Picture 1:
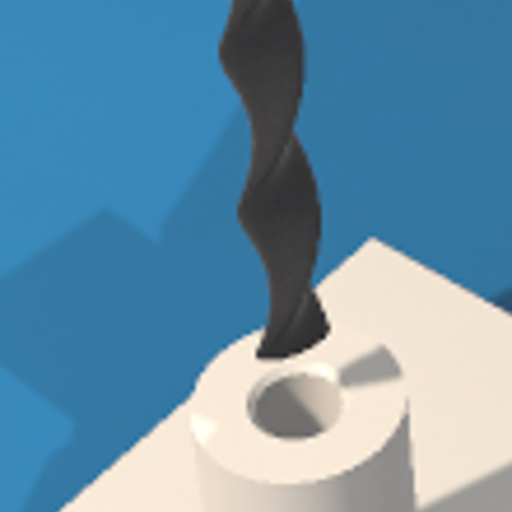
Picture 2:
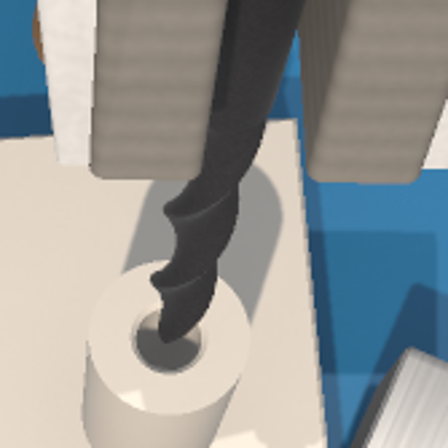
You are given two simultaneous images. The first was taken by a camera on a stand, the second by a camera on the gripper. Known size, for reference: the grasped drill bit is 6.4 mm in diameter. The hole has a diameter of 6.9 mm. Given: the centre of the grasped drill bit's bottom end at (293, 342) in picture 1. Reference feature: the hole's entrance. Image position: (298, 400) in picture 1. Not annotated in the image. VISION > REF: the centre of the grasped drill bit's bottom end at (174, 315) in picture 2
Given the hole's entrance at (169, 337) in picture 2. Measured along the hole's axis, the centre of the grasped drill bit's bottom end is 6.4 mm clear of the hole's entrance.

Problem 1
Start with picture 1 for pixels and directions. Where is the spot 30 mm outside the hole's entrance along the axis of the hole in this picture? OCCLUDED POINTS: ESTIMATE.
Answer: (267, 116)
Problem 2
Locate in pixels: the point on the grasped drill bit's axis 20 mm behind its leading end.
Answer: (272, 151)
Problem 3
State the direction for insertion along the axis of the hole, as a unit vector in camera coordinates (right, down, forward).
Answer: [0.02, 0.85, 0.53]
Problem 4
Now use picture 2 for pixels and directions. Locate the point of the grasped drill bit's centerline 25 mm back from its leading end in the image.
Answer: (200, 212)
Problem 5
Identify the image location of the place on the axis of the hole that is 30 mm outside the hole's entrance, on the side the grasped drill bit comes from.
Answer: (198, 220)
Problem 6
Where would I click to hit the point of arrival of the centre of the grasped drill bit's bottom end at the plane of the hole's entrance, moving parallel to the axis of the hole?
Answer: (169, 336)
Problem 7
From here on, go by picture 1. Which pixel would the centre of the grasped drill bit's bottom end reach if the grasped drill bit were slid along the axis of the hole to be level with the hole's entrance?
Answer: (299, 400)
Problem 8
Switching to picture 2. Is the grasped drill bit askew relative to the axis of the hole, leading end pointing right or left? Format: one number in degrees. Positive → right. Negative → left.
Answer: 0.0
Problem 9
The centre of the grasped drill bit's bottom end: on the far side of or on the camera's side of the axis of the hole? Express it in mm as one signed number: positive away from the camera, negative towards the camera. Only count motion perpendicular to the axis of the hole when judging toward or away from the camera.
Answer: 0.1
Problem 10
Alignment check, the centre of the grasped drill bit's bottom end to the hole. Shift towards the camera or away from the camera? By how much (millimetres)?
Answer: 0.1 mm towards
